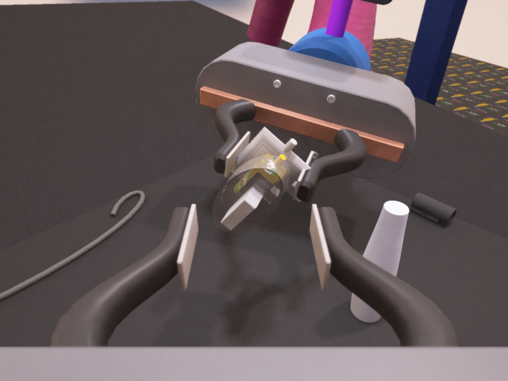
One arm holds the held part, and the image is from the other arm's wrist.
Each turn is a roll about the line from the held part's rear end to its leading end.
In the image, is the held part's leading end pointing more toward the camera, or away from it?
Toward
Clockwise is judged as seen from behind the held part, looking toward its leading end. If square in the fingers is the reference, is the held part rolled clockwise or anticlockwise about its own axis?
Anticlockwise
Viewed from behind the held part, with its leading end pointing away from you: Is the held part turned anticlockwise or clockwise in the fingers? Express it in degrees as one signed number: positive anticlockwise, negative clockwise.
28
